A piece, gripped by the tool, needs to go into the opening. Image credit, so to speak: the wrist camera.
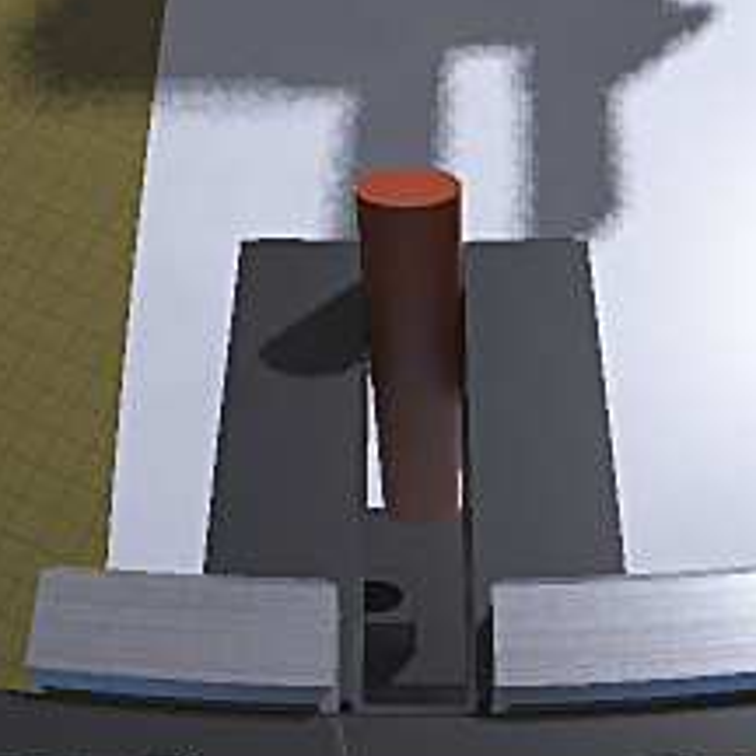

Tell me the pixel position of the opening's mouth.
[373, 596]
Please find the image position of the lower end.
[421, 508]
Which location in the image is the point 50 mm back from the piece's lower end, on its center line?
[409, 225]
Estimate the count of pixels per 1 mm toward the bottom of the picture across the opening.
5.6
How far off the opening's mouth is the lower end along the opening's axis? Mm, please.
68.4 mm
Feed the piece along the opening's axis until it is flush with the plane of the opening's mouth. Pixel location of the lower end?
[421, 637]
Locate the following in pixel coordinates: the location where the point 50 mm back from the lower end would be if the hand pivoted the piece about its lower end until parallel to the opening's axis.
[420, 307]
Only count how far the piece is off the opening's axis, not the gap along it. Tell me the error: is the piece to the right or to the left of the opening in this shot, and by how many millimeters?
To the right, 8.2 millimeters
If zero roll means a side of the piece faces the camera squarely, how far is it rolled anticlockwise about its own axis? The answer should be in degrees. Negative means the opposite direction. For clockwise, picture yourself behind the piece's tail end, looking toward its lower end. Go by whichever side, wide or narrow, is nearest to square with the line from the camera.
-2
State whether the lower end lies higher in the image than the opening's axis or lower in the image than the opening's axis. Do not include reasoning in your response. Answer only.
Lower
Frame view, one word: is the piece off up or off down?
down
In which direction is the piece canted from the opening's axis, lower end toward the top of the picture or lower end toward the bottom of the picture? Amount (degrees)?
Down, 10°
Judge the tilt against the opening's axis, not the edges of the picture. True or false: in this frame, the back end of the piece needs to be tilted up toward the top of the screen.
False
